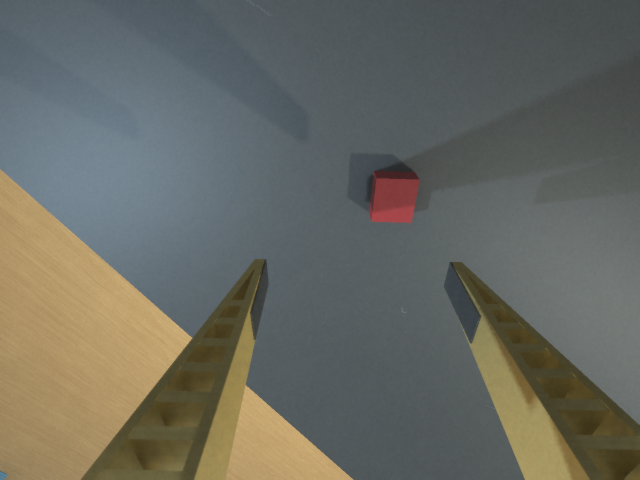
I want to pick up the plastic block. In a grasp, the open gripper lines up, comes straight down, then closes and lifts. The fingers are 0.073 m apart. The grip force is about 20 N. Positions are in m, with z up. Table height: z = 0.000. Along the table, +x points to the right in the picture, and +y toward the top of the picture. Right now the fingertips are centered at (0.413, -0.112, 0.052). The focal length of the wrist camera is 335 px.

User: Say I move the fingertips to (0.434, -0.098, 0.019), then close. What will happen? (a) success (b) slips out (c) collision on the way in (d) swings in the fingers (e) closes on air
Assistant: e
